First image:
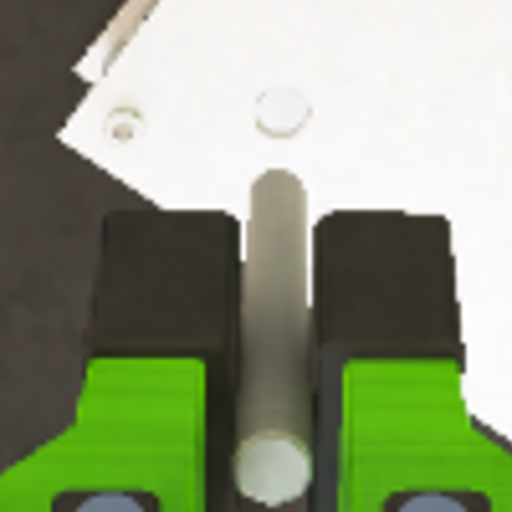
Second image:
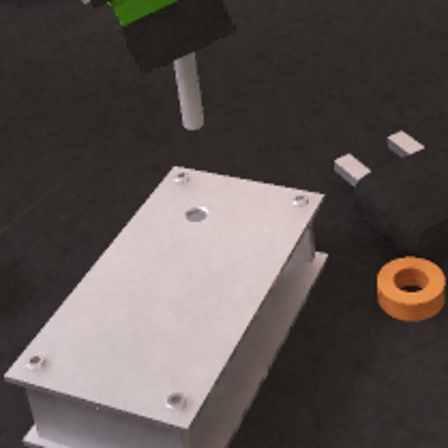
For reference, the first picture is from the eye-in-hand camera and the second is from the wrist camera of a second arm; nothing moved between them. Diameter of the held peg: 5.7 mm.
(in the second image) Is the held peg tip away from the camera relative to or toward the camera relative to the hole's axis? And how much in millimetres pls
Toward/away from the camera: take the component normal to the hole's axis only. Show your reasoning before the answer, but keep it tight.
The second image: leading end at [194, 125], hole at [196, 214]
The first image: leading end at [277, 193], hole at [281, 113]
Let g be the gap along the axis, d the offset away from the second image's camera, and s the offset to the right in the second image
s ≈ 2.8 mm
In the second image it looks 24.3 mm out along the axis: 0.79 g + 0.62 d = 24.3
In the first image it looks -1.1 mm across the axis (right is positive): -0.98 d + 0.17 s = -1.1
Solving: g = 29.5 mm, d = 1.6 mm
Answer: Away, 1.6 mm

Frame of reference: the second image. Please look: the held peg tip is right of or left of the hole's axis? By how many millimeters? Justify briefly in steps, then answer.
Leading end at [194, 125], hole at [196, 214]
Gap along the axis ≈ 29.6 mm
Pushed straight in, it lands at [205, 209]
Its miss has a component of 9.7 px right
Scale that way ≈ 3.48 px/mm
Offset = 9.7 / 3.48 = 2.8 mm
Answer: Right, 2.8 mm

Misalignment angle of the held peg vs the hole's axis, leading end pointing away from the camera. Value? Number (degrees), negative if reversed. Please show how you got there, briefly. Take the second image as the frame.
If it were straight, the held peg would be seen about 57° from end-on
It's seen about 59° from end-on
Its back end leans 59 - 57 = 2° away from the camera, so its leading end points toward the camera
Answer: -2
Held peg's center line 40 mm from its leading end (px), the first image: [273, 407]
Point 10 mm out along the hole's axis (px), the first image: [284, 145]
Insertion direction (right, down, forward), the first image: [-0.08, -0.21, 0.98]
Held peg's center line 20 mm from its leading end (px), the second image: [184, 61]
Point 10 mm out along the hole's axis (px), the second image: [192, 186]
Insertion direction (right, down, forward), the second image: [0.07, 0.87, 0.48]
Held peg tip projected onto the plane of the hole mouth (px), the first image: [270, 89]

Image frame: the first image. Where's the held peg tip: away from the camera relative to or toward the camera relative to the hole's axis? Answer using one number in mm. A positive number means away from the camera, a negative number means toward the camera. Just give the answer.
-3.0

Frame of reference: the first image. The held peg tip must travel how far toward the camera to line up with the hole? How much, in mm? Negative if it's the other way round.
-3.0
